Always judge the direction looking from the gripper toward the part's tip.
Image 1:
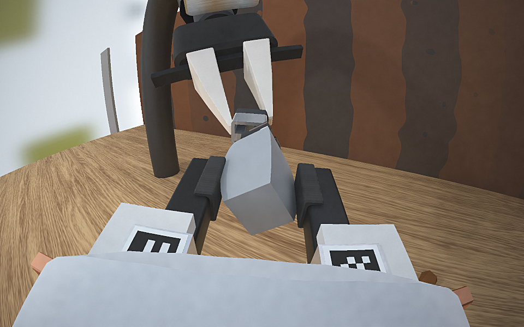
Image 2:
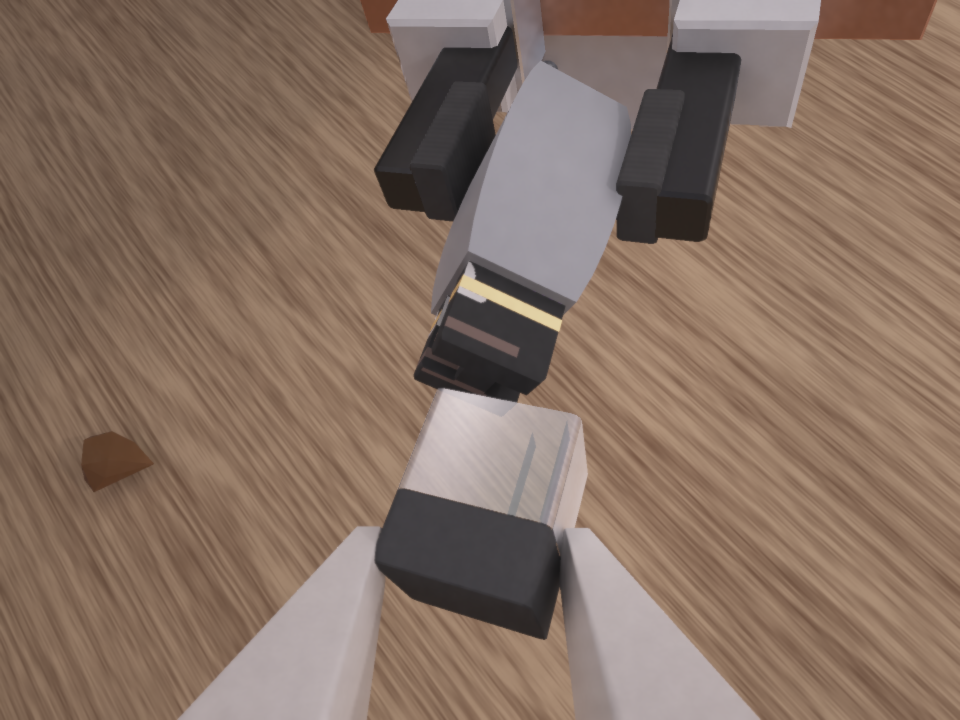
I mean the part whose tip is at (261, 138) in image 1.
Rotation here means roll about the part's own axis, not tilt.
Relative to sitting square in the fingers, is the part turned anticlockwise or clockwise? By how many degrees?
Anticlockwise, 31°
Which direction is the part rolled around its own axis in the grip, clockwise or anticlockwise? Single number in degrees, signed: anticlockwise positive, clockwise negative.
31
